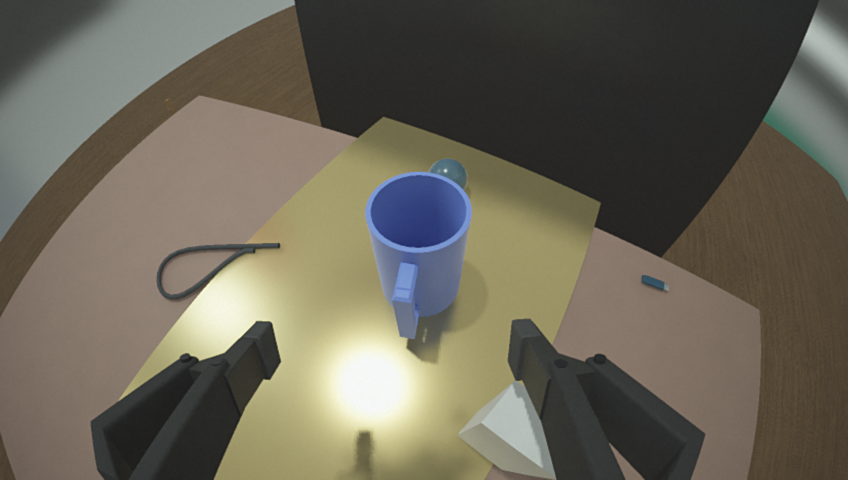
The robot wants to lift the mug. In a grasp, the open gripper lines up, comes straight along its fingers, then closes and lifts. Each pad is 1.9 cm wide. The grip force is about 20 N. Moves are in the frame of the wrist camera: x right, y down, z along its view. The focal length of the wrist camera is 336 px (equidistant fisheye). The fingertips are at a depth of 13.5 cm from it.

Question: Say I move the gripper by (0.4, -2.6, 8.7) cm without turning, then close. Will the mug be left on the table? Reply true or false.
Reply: false

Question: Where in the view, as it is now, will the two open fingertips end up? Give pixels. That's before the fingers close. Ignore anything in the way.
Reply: (333, 268) and (483, 265)
